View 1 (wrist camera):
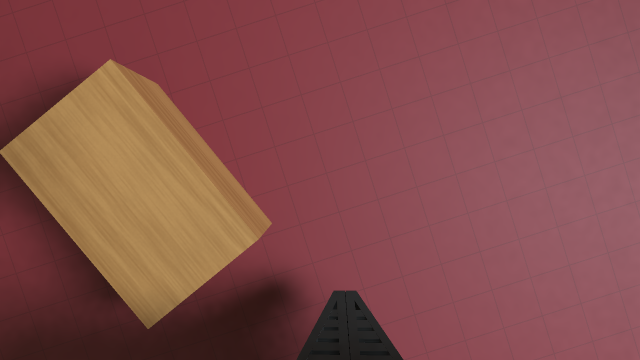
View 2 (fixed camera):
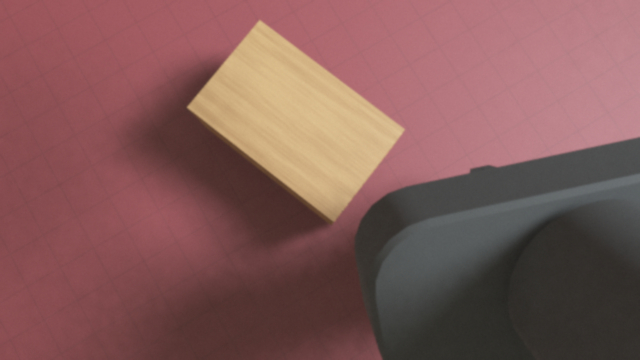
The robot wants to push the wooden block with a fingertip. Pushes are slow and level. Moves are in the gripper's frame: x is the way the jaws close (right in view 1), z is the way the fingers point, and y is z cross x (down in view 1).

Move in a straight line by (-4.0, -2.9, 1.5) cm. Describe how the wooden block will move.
It slides, and turns counterclockwise by about 10° (seen from above).

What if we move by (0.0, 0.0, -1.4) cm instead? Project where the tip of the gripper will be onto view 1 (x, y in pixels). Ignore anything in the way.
(346, 335)

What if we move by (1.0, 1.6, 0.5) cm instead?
(366, 325)
